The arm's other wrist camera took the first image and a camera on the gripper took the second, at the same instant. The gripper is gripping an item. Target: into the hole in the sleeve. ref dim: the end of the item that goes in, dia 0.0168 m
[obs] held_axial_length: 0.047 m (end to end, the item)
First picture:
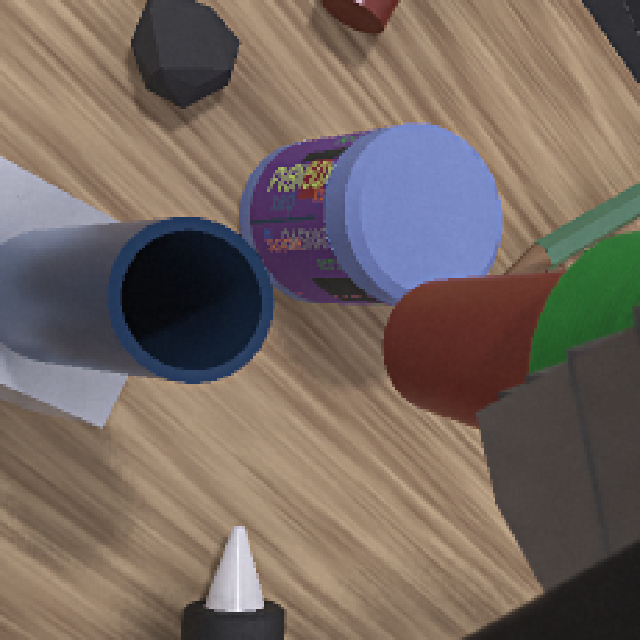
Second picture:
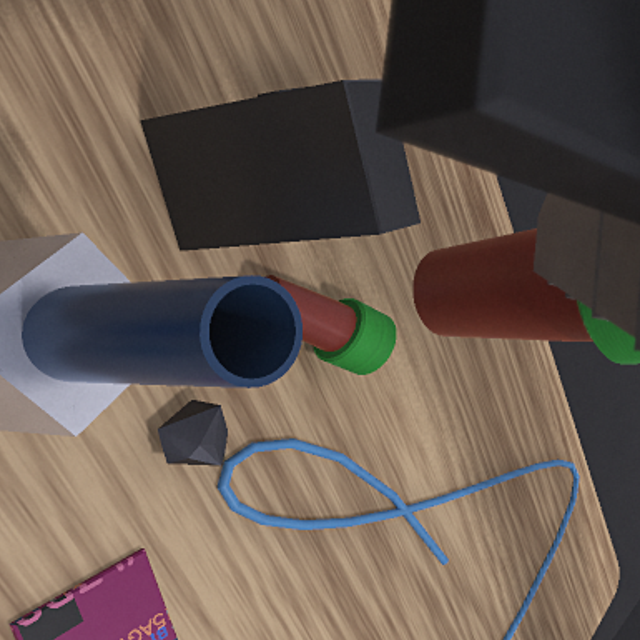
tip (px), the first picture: [442, 346]
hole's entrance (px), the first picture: [193, 300]
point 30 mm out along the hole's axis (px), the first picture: [305, 304]
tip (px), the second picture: [444, 292]
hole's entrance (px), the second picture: [254, 331]
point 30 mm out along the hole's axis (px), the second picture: [377, 329]
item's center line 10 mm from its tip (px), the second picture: [497, 288]
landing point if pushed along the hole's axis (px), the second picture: [233, 300]
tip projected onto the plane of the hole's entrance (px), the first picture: [239, 332]
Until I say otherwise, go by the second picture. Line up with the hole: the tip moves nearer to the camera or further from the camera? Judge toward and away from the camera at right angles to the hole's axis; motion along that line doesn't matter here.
further
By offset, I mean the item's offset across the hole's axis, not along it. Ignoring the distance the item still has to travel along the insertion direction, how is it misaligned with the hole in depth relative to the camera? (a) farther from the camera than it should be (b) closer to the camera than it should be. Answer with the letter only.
b
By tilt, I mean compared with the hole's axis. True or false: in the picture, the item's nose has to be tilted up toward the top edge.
True
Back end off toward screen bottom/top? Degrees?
Toward screen top, 2°
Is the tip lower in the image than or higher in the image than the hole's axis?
higher
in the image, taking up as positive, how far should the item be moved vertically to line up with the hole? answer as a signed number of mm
-5.6 mm
